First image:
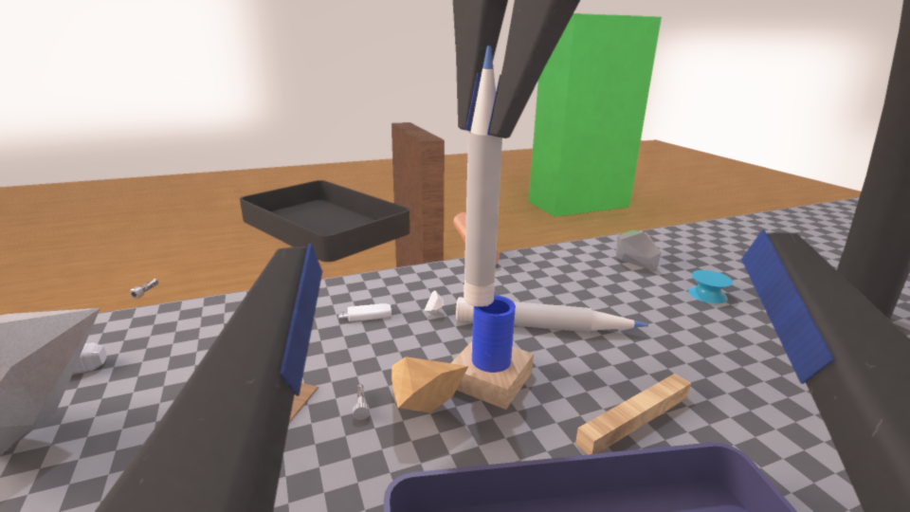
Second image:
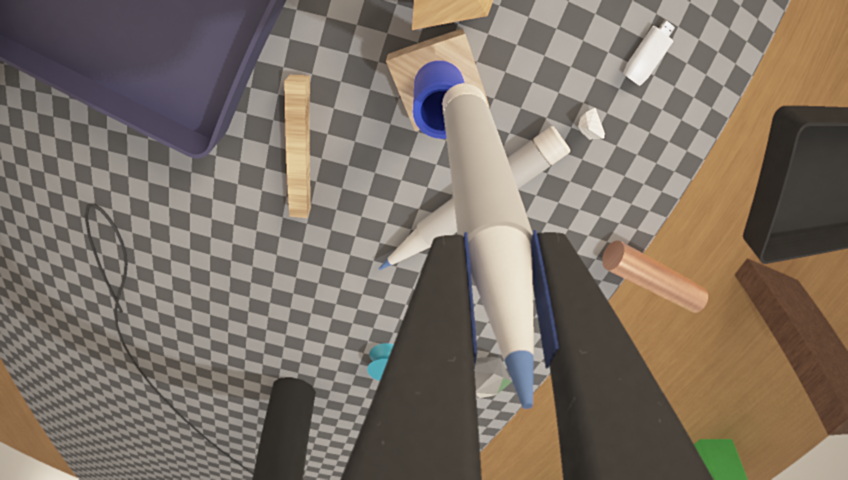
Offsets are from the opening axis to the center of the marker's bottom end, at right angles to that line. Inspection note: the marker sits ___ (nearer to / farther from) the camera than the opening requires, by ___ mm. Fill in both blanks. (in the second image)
Nearer to, 2.9 mm
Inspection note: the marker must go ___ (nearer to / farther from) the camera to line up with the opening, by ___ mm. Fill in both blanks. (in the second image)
Farther from, 2.9 mm
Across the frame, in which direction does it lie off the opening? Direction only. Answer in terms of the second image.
right
